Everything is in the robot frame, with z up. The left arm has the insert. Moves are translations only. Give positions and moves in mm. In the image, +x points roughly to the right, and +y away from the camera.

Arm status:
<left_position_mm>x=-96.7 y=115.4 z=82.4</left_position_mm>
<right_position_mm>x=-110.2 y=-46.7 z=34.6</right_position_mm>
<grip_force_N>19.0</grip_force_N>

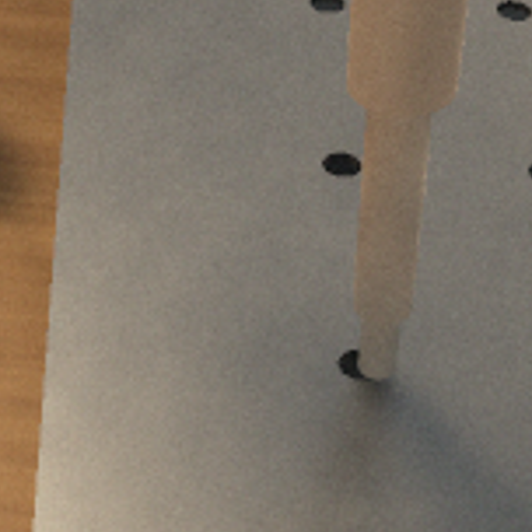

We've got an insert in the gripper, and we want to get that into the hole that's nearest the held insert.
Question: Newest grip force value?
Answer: 19.0 N
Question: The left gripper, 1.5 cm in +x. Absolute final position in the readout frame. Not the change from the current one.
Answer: x=-81.7 y=115.4 z=82.4
